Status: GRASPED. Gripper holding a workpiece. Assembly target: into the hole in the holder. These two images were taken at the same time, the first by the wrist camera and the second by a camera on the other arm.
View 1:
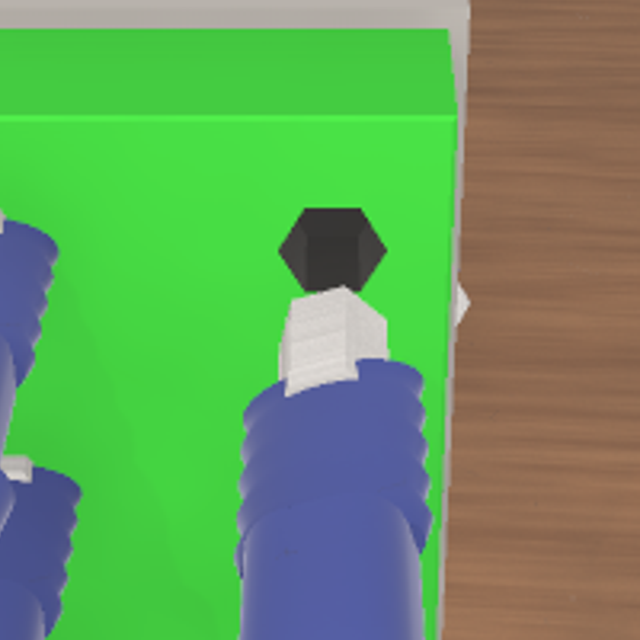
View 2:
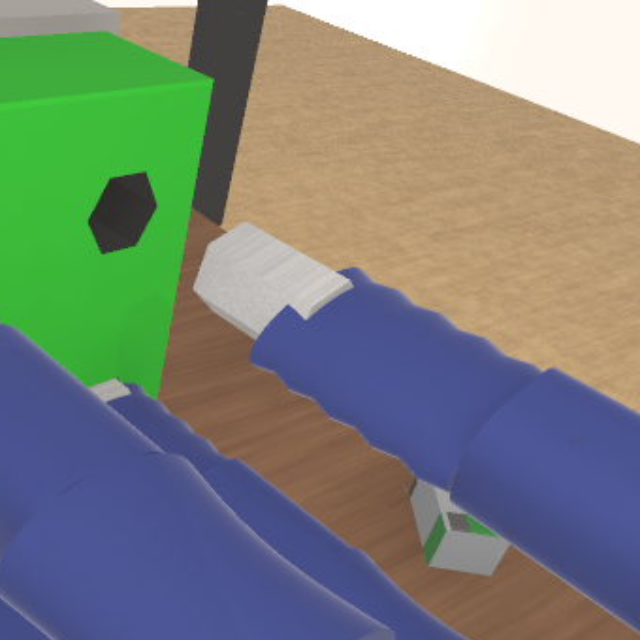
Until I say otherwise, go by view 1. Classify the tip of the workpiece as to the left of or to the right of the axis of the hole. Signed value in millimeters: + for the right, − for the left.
0

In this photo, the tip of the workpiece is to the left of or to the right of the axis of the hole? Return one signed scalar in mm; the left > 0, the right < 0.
0

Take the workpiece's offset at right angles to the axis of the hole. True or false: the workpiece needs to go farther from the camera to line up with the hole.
True

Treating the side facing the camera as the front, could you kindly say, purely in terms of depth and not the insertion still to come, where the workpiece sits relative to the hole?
In front of it

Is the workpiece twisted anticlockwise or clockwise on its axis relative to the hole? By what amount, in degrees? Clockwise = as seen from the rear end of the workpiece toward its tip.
Anticlockwise, 17°

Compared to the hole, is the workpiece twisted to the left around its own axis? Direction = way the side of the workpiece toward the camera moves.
Yes

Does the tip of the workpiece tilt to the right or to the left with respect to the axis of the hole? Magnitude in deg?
0°
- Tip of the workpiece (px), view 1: (332, 331)
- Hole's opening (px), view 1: (332, 250)
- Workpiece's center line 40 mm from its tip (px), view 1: (332, 557)
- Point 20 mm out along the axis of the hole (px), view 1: (332, 340)
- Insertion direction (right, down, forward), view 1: [0.00, -0.63, 0.78]
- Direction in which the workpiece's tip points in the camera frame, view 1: [0.00, -0.63, 0.78]
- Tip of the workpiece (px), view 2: (226, 266)
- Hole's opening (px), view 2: (123, 213)
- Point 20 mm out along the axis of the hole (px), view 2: (221, 275)
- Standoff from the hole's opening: 21 mm
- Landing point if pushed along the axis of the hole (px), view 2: (124, 203)
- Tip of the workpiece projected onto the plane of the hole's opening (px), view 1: (332, 239)

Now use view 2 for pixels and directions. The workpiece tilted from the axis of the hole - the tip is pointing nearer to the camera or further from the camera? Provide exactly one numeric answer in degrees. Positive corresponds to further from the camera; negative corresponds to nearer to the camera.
0

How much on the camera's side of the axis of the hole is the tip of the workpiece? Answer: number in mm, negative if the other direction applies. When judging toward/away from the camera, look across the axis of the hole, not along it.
1

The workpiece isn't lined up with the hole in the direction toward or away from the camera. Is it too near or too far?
Too near
